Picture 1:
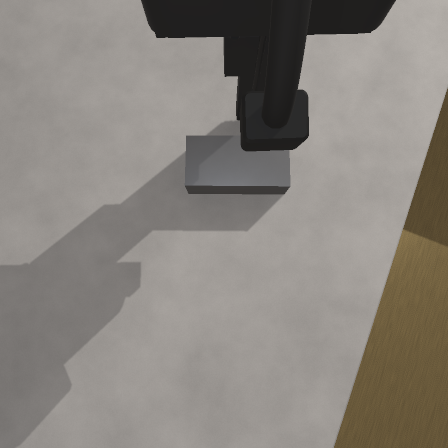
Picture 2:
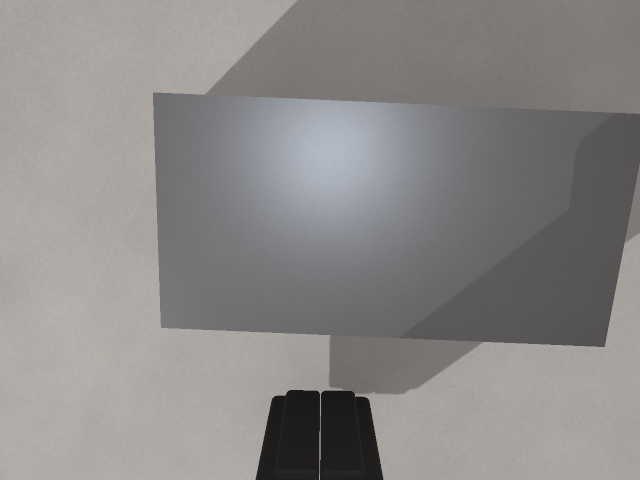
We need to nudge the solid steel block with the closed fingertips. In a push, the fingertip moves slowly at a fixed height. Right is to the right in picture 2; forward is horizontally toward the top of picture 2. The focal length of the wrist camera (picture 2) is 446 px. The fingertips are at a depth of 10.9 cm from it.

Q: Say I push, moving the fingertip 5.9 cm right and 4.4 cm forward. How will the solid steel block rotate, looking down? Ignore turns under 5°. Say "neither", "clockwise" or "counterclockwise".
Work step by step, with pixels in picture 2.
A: The push goes from (320, 424) to (582, 248).
In picture 2, it goes mostly right.
The center of mass is at (382, 216).
The push's line passes below the center of mass.
Pushing right, below the center of mass, turns it counterclockwise.
Answer: counterclockwise

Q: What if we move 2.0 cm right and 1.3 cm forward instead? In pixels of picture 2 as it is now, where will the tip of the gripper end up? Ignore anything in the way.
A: (404, 374)

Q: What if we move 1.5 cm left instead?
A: (260, 424)

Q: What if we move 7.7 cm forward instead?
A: (320, 95)

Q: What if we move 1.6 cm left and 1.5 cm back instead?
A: (257, 476)

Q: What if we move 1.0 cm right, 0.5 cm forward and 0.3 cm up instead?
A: (363, 413)
